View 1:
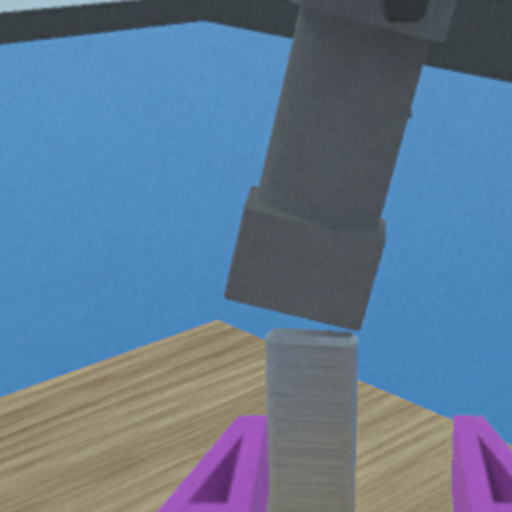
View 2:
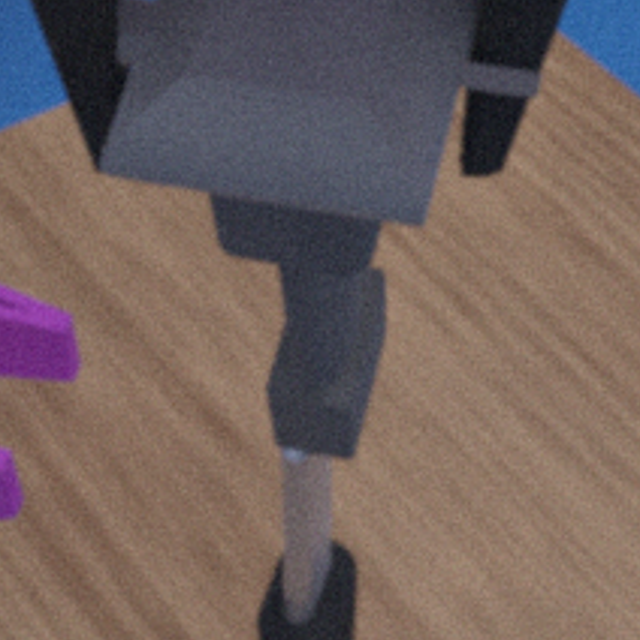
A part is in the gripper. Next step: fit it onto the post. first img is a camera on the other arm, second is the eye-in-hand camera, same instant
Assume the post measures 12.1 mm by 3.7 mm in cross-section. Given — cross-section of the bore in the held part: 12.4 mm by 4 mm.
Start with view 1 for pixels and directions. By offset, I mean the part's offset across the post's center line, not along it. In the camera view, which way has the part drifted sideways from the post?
To the left

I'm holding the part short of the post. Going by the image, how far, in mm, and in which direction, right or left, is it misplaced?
2.3 mm, left

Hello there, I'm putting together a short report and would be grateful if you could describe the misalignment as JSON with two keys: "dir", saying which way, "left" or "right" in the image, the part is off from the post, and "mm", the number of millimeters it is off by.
{"dir": "left", "mm": 2.3}

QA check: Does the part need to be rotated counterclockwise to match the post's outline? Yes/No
No

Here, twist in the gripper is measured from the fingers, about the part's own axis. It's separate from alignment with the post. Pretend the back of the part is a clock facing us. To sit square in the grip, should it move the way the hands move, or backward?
It should move backward, 14°.

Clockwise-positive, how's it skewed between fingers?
+14°

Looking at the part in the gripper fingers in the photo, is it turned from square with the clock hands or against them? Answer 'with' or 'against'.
with

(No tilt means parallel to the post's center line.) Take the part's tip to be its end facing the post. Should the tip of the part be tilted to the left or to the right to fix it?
The tip should be tilted to the right.

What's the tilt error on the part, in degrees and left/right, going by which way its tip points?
13° left

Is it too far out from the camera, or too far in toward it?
Too far out from the camera, 2.4 mm.

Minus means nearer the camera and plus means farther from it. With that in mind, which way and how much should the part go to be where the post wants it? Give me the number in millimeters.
-2.4 mm
